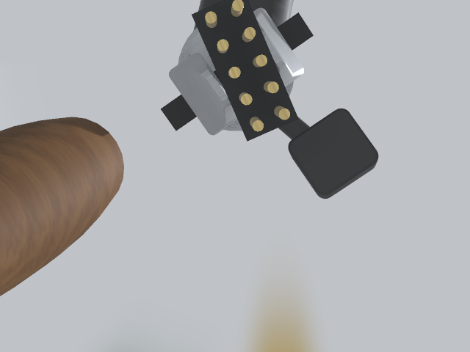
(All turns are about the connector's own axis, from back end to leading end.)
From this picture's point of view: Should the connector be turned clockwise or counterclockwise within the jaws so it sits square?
counterclockwise

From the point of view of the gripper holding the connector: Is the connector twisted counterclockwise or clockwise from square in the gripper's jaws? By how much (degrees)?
counterclockwise, 10.7°

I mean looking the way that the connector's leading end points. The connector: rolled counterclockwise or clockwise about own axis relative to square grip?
counterclockwise
